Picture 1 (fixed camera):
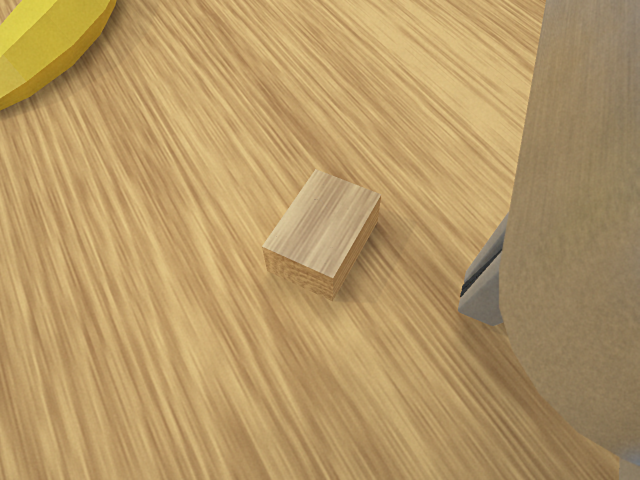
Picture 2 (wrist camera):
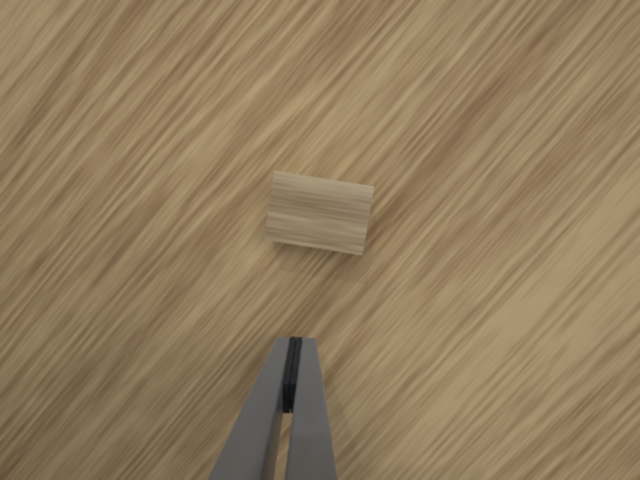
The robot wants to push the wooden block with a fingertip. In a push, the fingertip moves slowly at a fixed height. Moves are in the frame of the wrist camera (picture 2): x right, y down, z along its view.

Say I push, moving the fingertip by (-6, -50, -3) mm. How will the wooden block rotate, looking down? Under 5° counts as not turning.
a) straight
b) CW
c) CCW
b

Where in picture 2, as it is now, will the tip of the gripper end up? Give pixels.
(281, 230)

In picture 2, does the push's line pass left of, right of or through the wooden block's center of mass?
Left of it

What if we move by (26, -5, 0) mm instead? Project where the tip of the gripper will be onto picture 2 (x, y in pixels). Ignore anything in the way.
(358, 337)
